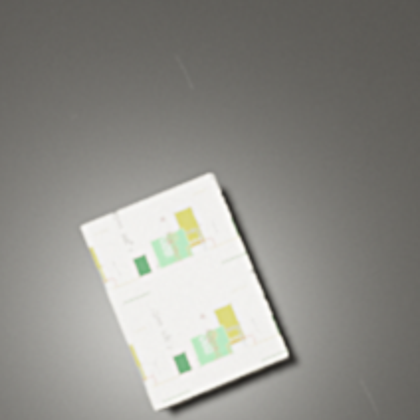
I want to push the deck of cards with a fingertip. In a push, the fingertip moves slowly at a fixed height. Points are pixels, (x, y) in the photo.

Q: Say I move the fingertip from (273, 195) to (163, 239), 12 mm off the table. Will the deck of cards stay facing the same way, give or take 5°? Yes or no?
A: No
